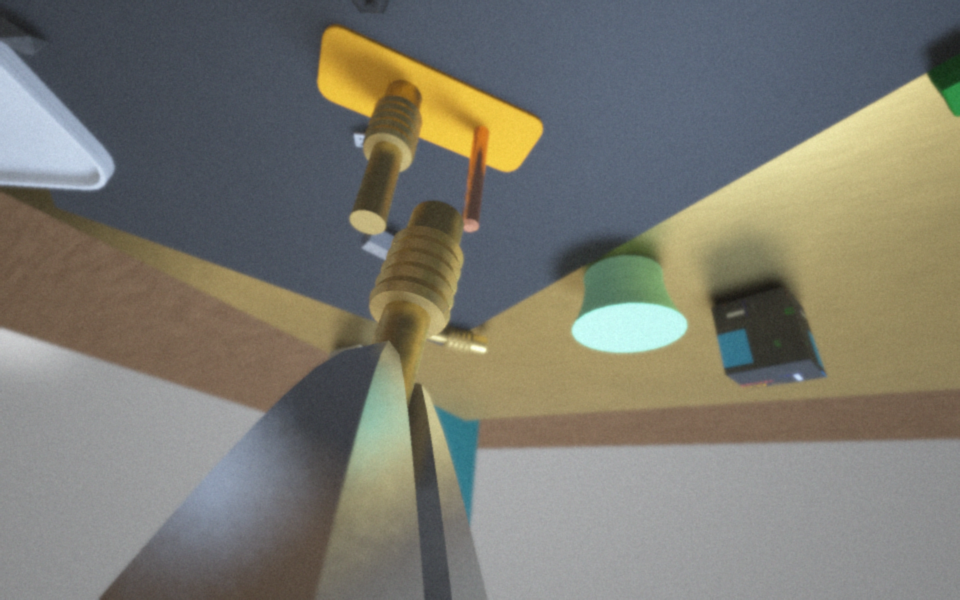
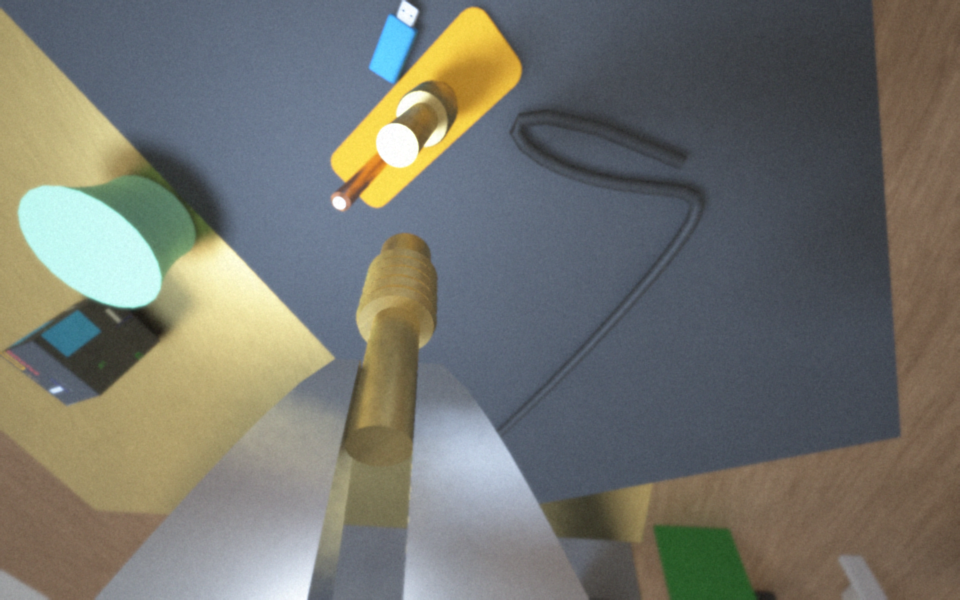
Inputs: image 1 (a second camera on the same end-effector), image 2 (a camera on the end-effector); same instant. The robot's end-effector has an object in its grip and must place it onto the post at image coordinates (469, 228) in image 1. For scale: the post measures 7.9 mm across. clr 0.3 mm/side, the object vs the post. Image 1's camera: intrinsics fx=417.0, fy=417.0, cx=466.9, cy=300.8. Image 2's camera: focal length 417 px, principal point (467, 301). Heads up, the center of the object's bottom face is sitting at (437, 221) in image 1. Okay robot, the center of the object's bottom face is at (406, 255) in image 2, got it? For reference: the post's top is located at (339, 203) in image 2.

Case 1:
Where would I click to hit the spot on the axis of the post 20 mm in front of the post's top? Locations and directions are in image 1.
(464, 267)
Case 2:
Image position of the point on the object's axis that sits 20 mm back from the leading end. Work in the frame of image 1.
(423, 265)
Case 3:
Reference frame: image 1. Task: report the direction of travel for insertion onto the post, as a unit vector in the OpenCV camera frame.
[0.10, -0.86, 0.50]
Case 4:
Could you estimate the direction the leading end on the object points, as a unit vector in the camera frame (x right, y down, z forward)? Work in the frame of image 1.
[0.16, -0.76, 0.63]
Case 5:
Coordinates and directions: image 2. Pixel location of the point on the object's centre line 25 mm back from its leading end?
(400, 297)
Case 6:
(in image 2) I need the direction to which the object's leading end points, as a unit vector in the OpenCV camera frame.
[-0.05, -0.59, 0.81]
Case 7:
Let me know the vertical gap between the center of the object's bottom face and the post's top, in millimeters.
25.3
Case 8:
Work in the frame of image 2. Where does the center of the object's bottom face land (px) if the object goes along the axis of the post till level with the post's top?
(421, 223)
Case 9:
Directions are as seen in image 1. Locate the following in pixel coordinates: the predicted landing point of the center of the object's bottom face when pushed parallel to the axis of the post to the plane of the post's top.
(447, 166)
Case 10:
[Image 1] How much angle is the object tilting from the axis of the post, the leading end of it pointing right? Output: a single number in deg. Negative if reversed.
5
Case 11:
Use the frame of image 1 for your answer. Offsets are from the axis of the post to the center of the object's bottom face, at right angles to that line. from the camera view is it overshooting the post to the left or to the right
to the left
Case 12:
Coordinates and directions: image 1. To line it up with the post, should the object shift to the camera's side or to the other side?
the other side
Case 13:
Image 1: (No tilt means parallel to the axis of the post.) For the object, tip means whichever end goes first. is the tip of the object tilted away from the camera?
yes
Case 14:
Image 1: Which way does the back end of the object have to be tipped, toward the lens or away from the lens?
Away from the lens
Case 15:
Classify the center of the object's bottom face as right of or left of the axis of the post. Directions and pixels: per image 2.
right
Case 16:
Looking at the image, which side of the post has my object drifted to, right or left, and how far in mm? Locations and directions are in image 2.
Right, 32.4 mm
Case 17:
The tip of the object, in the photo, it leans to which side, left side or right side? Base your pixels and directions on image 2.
left
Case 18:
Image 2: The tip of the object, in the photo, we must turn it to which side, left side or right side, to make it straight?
right
